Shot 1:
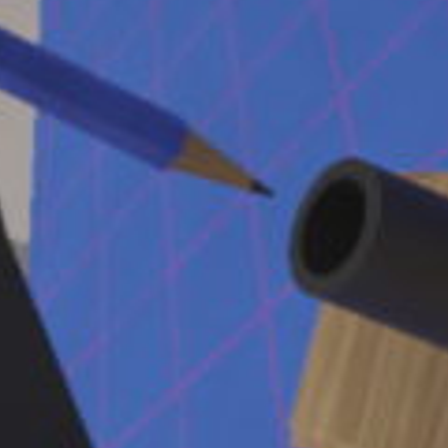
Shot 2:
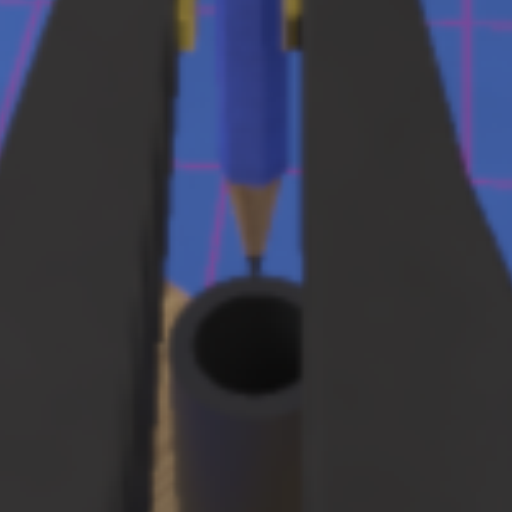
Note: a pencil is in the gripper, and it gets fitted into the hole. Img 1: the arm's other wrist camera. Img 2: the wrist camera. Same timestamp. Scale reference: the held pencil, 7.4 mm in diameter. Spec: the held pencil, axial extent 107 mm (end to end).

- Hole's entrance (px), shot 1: (332, 225)
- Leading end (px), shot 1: (272, 195)
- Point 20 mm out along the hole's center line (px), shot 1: (199, 170)
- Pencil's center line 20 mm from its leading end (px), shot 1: (136, 126)
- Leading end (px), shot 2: (254, 276)
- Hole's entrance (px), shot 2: (255, 343)
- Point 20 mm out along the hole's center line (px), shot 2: (253, 209)
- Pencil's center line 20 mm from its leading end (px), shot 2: (252, 120)
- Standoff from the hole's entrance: 9 mm
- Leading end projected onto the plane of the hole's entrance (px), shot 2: (256, 334)
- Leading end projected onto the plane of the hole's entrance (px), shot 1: (330, 219)
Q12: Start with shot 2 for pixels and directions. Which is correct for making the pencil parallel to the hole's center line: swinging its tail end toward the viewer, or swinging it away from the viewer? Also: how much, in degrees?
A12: 7° toward
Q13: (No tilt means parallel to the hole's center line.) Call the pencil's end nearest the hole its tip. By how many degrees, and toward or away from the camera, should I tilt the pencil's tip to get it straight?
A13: 7 degrees, away from the camera.
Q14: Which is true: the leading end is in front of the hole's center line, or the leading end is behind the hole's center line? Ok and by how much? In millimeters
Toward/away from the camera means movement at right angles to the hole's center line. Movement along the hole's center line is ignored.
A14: 1 mm behind
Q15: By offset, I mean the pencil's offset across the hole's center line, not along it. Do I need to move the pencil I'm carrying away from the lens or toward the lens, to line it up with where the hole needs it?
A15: I need to move it toward the lens.
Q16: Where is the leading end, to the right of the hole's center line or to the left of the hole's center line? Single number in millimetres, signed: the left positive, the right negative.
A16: 0
